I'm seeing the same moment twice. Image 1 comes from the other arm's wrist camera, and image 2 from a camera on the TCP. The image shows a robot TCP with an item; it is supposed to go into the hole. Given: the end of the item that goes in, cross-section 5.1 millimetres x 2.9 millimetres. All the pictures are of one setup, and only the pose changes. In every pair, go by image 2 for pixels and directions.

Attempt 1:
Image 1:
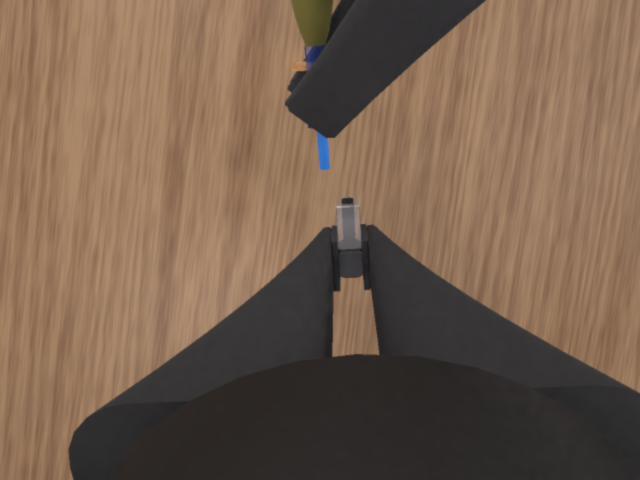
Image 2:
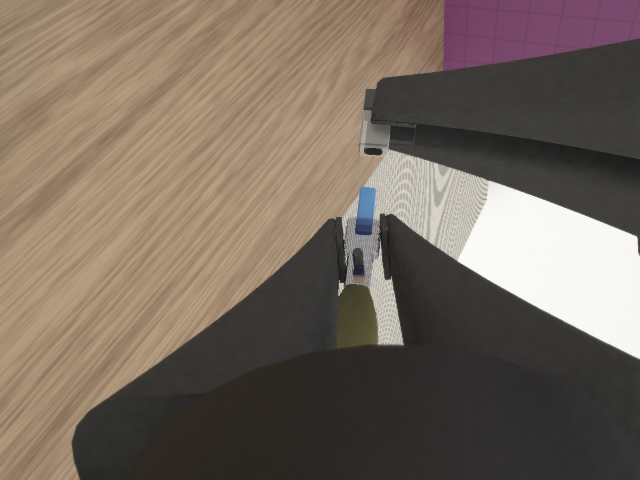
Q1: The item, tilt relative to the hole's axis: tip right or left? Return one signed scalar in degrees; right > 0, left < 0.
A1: 0

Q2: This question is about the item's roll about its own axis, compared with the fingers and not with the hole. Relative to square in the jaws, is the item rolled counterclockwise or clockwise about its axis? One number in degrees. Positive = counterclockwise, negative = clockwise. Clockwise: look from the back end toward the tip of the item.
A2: 0

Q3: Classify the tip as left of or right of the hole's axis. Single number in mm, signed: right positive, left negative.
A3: 0

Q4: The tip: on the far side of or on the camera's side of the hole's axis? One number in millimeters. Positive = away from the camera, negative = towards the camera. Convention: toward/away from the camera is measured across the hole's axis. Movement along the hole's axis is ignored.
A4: +6

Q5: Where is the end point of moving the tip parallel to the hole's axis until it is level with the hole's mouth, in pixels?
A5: (371, 162)

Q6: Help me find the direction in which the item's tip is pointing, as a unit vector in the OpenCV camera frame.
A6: [0.14, -0.89, 0.44]

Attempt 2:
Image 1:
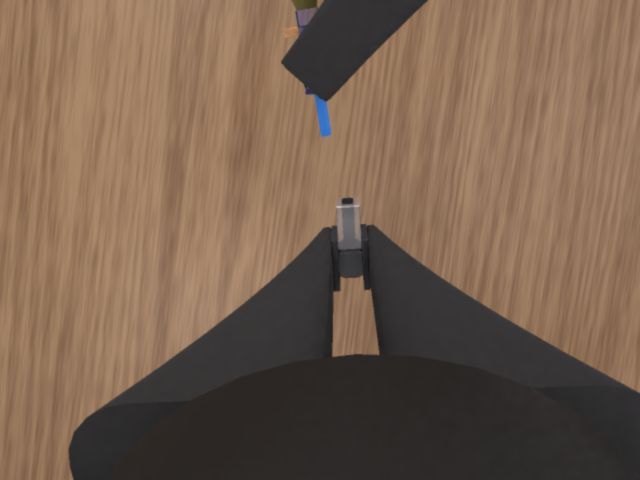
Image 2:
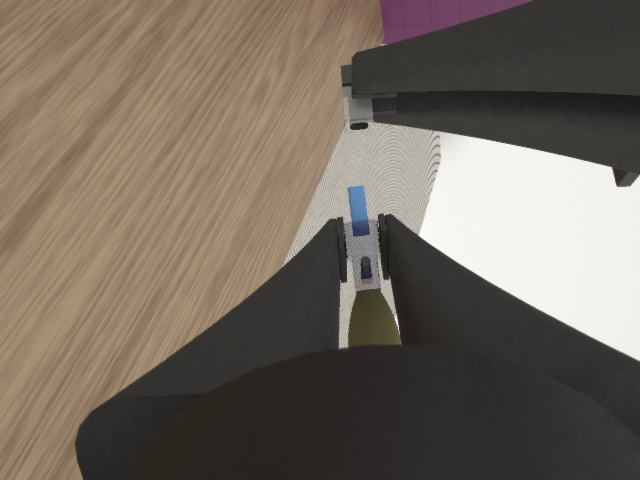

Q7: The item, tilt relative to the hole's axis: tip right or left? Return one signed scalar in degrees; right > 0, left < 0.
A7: -2

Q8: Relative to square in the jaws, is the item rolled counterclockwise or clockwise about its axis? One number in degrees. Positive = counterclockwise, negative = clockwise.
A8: 0

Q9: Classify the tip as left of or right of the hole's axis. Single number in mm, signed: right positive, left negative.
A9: -2

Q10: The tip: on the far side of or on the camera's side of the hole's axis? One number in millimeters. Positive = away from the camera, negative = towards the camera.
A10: +5

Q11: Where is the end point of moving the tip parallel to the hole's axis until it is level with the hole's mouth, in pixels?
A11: (352, 136)

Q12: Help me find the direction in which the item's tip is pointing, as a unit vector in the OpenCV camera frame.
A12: [-0.09, -0.93, 0.35]

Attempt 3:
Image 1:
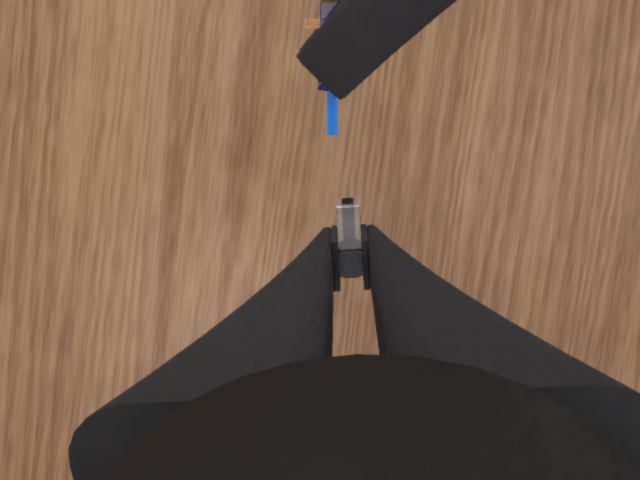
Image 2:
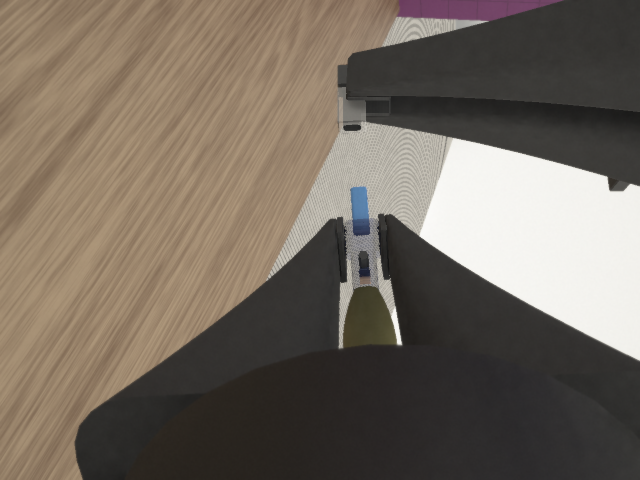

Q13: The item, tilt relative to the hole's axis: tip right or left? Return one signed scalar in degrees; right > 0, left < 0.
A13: -3

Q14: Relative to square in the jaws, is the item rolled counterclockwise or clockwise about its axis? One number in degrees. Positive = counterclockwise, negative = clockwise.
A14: 0

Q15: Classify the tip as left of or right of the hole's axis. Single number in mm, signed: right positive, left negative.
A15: +2

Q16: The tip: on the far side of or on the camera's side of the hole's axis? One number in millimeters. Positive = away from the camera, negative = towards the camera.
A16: +3

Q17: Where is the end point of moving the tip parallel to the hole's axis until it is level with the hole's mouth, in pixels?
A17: (357, 132)

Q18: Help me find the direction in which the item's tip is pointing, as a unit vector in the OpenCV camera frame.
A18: [-0.03, -0.91, 0.42]
